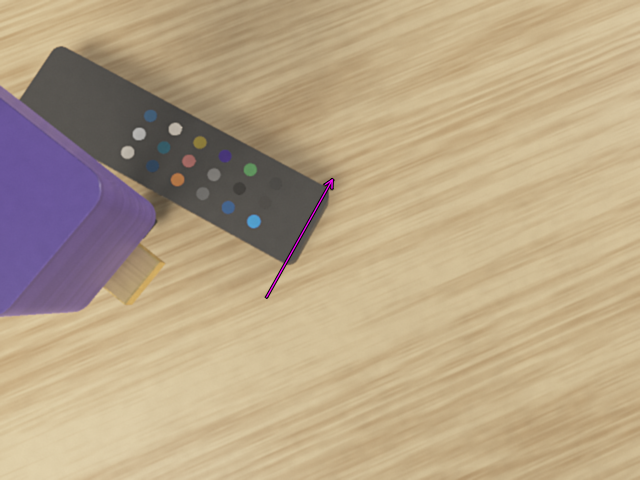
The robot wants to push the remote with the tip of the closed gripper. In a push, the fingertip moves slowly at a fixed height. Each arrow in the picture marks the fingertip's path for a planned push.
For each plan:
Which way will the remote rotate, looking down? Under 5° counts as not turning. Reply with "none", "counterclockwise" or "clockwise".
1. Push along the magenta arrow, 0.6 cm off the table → counterclockwise
